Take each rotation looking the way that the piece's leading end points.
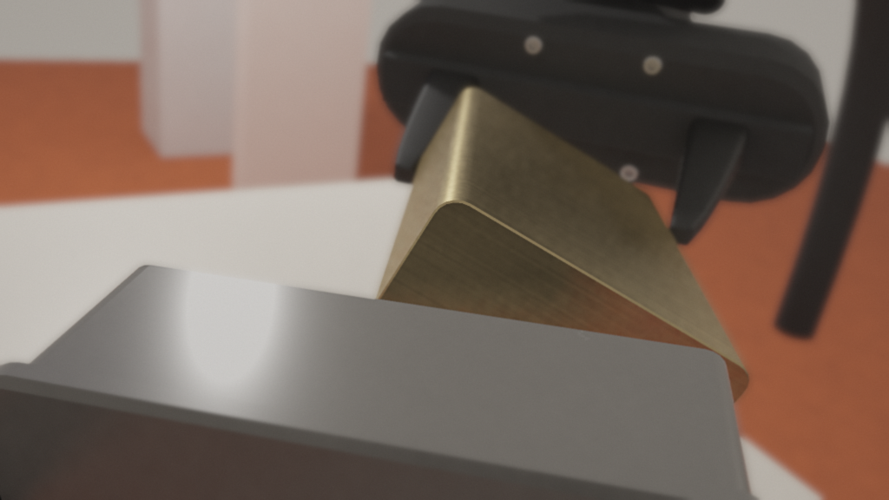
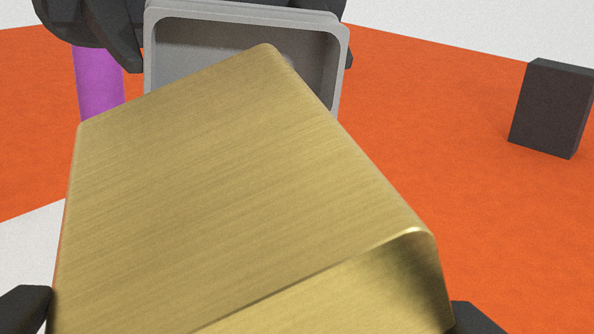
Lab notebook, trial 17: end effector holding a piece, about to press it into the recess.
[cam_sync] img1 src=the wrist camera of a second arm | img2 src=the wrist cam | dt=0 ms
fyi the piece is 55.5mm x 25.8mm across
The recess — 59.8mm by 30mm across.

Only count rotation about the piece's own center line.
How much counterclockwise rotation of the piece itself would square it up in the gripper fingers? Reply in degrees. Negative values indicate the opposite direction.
-24

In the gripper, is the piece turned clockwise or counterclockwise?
Counterclockwise
